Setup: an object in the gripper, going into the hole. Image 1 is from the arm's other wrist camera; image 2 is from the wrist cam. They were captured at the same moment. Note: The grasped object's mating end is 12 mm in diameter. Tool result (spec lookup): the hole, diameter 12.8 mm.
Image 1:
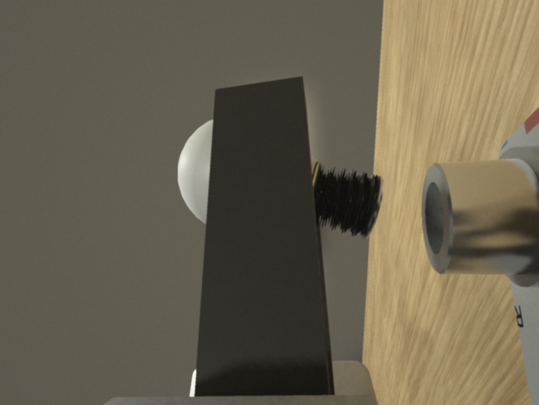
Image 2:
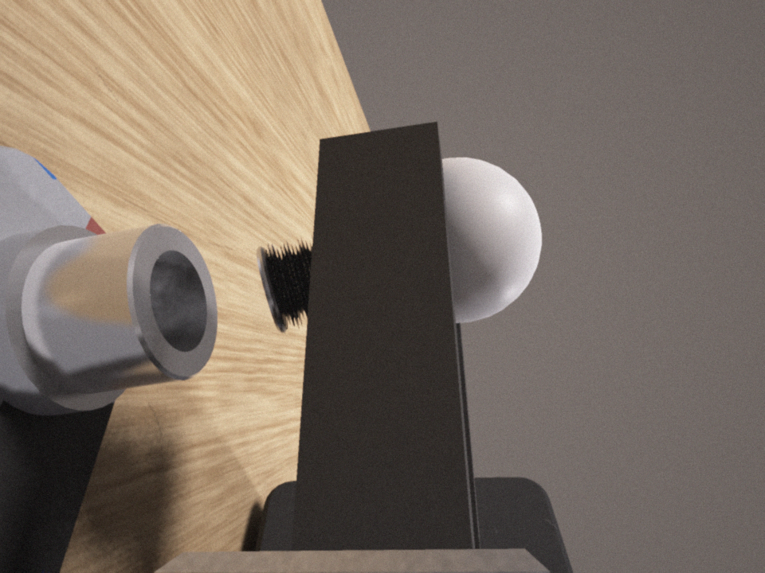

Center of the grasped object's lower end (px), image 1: (374, 207)
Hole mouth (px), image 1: (433, 218)
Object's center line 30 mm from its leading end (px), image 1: (215, 168)
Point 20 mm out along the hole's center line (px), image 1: (320, 220)
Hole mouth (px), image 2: (181, 300)
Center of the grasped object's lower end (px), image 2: (268, 290)
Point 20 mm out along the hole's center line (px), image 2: (336, 275)
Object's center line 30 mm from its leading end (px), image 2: (486, 233)
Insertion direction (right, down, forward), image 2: [-0.98, 0.16, 0.13]
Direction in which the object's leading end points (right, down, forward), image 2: [-0.96, 0.26, -0.14]
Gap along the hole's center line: 10.3 mm
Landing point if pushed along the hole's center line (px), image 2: (193, 303)
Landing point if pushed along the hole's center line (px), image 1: (436, 206)
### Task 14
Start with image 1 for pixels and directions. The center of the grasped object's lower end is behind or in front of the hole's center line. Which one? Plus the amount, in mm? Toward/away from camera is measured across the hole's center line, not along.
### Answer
In front, 2.1 mm
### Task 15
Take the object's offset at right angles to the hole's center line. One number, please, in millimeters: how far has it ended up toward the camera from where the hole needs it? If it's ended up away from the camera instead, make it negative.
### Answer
+2.1 mm
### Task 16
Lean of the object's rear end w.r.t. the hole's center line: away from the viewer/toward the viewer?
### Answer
Toward
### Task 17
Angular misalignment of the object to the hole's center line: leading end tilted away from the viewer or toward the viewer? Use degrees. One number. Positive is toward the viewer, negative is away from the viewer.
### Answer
-4.2
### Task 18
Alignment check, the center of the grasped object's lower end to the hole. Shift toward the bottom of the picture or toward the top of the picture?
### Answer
Down
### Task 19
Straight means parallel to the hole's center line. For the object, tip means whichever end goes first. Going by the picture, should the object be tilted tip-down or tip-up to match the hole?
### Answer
tip-up
